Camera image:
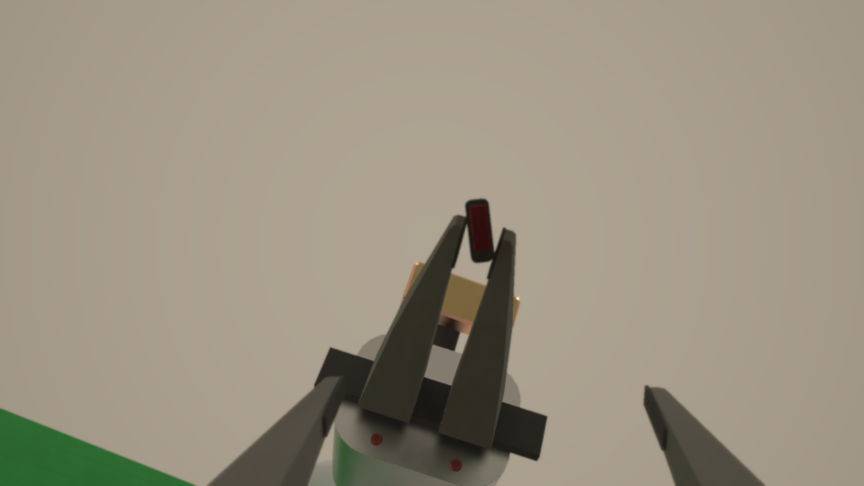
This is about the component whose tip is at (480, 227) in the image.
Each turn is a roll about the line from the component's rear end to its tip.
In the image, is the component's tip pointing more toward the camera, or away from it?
toward
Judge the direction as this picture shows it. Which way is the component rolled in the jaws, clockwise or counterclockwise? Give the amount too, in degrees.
counterclockwise, 23°
